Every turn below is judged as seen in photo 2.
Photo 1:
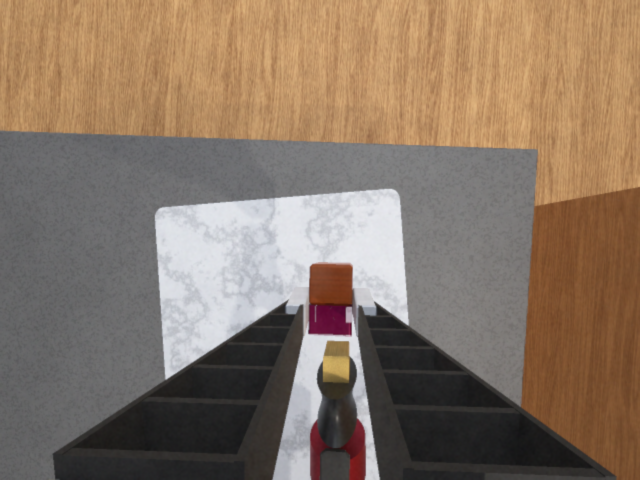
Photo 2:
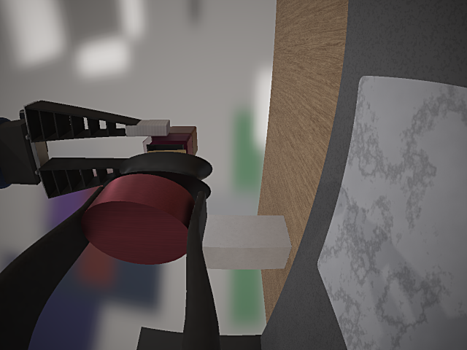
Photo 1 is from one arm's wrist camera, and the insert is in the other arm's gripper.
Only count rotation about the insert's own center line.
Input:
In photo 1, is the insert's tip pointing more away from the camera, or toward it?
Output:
toward
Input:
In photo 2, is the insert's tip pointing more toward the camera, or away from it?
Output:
away
